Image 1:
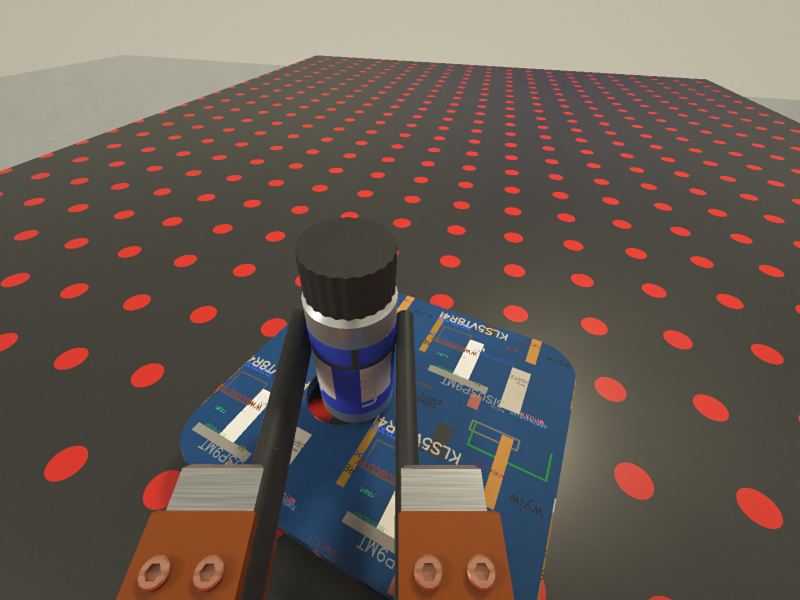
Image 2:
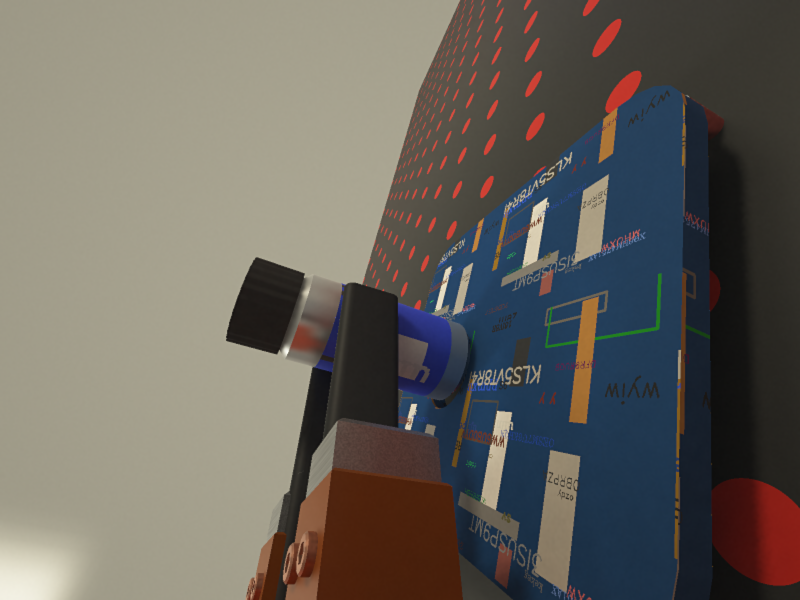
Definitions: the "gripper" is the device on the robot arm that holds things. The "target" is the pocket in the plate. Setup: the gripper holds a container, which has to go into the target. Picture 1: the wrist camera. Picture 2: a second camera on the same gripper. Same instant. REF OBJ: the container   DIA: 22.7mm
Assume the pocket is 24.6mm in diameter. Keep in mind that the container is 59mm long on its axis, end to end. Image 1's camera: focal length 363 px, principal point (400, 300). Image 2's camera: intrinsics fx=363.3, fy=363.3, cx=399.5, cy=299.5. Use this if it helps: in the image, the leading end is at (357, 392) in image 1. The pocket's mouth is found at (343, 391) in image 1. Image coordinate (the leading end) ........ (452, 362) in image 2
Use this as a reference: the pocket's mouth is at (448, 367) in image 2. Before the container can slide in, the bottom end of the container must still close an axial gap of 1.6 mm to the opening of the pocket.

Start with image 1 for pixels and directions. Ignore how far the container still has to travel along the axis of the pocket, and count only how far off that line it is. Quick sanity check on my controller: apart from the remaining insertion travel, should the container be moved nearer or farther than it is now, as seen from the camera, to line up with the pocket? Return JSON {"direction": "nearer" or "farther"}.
{"direction": "farther"}

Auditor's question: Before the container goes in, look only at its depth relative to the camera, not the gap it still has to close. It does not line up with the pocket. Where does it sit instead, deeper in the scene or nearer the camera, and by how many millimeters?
Nearer the camera, 2.5 mm

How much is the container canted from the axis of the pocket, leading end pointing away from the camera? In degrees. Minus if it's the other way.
4

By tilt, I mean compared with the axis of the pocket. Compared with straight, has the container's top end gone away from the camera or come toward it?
Toward
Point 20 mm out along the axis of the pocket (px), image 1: (338, 351)
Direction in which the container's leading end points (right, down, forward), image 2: [0.91, 0.31, 0.29]
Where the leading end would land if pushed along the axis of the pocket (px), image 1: (357, 395)
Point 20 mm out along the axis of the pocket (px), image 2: (388, 346)
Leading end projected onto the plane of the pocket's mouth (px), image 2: (456, 364)
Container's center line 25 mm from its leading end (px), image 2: (372, 338)
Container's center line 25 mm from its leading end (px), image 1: (354, 345)

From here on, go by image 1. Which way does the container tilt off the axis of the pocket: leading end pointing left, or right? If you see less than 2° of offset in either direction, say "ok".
ok
